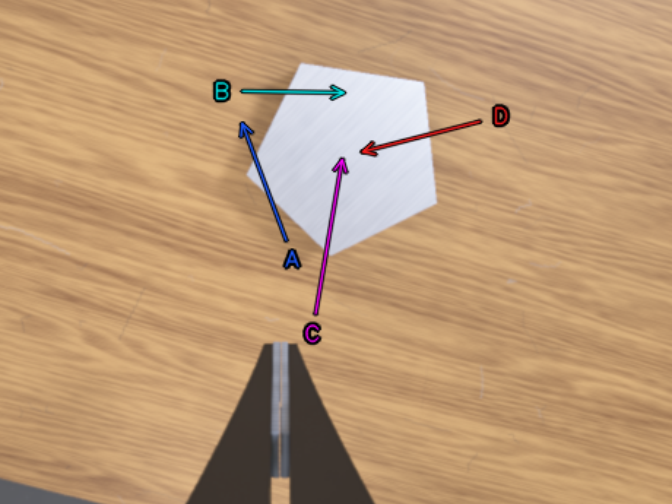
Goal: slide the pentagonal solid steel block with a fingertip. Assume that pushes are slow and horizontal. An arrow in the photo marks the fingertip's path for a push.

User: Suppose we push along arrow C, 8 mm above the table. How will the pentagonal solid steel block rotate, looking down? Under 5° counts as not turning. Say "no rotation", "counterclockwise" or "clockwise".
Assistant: no rotation
